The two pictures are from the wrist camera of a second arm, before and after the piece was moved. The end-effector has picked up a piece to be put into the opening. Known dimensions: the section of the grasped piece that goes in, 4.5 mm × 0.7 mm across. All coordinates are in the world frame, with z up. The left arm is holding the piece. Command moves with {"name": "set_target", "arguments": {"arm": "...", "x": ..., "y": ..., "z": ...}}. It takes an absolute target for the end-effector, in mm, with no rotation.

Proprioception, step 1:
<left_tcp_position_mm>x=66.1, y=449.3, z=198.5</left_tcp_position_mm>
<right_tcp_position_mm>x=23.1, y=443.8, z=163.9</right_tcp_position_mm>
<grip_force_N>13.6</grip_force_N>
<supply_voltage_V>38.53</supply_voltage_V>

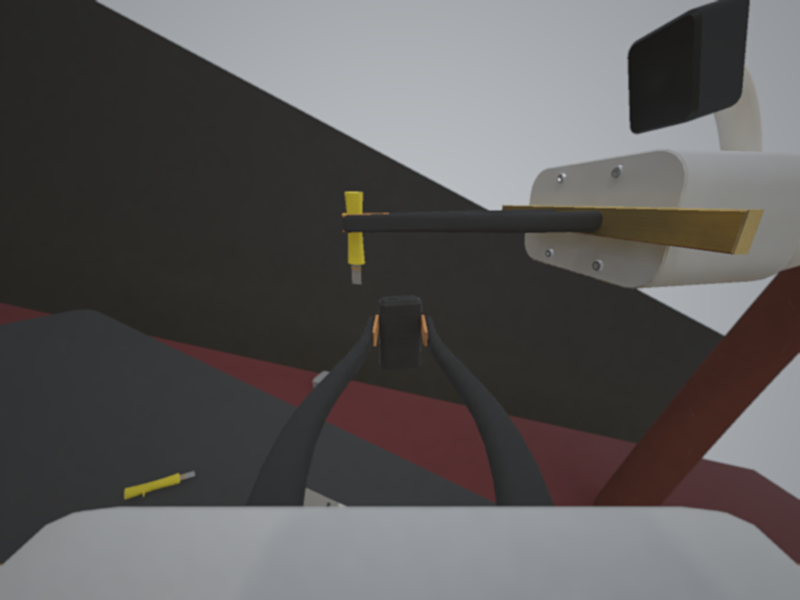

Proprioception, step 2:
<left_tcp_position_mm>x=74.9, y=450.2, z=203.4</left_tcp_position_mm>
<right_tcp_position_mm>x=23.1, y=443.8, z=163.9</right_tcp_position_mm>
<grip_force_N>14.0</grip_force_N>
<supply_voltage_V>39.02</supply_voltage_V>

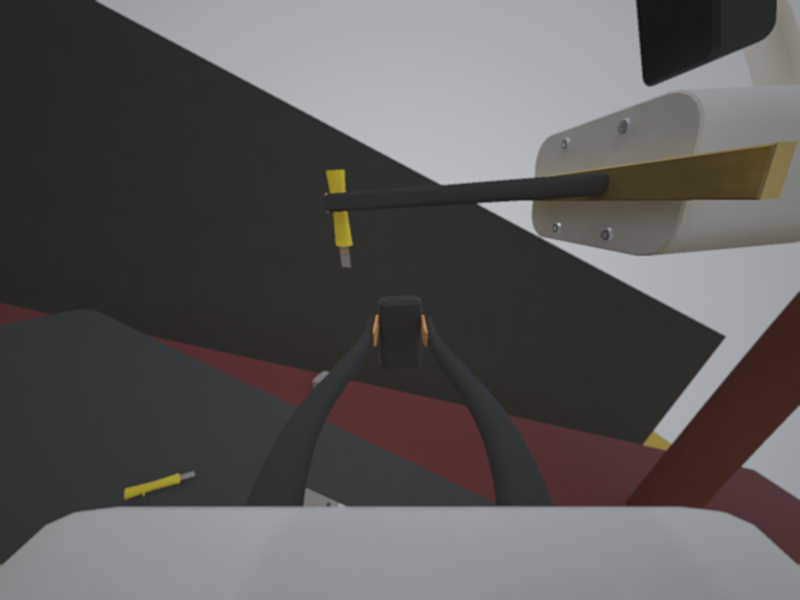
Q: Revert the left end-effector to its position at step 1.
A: {"name": "set_target", "arguments": {"arm": "left", "x": 66.1, "y": 449.3, "z": 198.5}}
